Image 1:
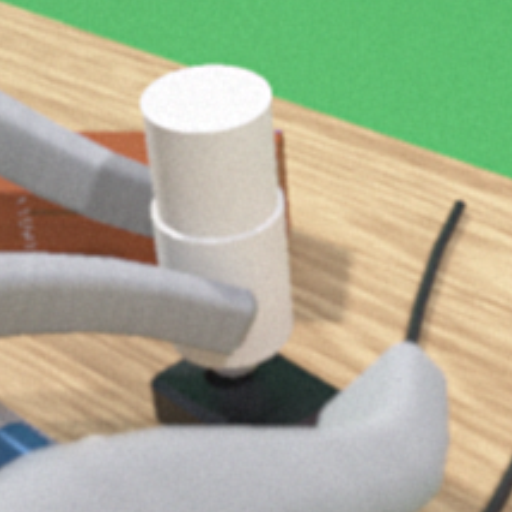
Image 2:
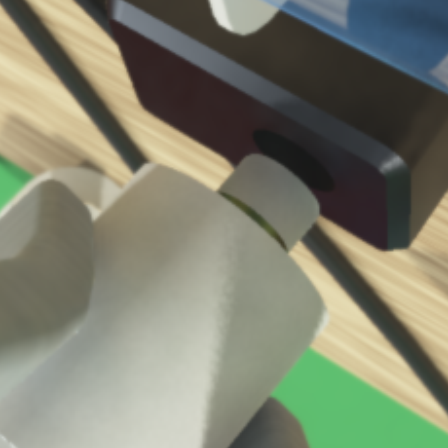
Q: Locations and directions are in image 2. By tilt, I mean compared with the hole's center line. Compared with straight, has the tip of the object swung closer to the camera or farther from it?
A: farther

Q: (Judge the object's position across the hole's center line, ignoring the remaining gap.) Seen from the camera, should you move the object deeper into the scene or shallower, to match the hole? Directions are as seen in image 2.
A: Shallower

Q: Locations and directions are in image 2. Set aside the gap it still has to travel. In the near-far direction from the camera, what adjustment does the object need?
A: Move it nearer the camera.

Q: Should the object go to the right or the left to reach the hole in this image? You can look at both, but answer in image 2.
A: The left

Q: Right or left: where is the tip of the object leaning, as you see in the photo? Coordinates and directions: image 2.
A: right

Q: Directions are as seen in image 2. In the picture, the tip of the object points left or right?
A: right

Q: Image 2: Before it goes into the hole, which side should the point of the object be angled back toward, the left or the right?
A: It should be angled back toward the left.
